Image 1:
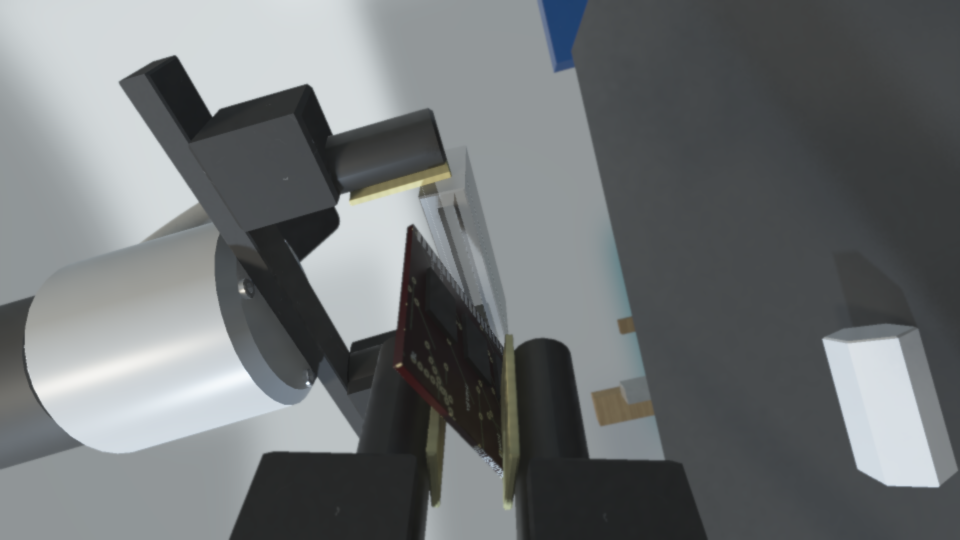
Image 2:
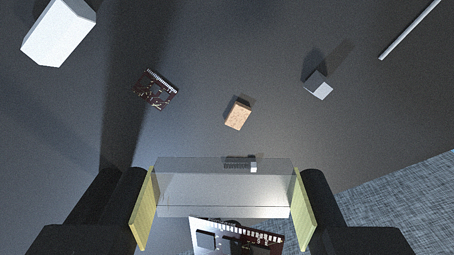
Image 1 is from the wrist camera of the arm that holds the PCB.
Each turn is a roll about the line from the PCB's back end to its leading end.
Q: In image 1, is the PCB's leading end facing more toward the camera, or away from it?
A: away
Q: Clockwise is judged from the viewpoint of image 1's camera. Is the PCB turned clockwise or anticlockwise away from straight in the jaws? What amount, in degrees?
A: 30° anticlockwise
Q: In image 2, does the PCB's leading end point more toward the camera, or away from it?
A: toward
